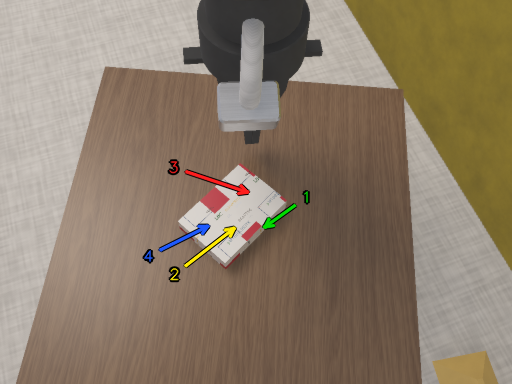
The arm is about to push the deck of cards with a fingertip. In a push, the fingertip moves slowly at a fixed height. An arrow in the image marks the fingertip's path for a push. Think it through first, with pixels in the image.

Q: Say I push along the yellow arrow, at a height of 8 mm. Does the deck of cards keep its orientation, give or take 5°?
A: Center of mass: [233, 214]
Path: [185, 265] to [234, 228]
Looking along the push, its line passes 11 mm right of the center of mass.
Pushing on the right turns it counterclockwise.
Answer: No.
